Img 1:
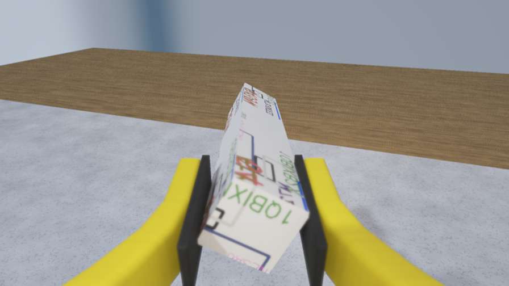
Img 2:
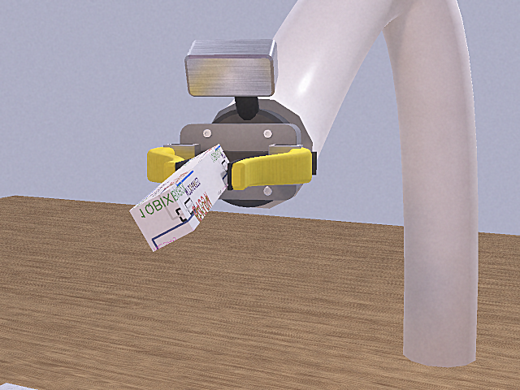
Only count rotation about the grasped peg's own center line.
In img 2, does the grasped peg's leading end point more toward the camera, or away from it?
toward

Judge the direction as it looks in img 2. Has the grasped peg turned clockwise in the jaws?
no

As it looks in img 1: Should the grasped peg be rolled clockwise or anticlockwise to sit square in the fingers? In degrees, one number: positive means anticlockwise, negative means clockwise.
28.4
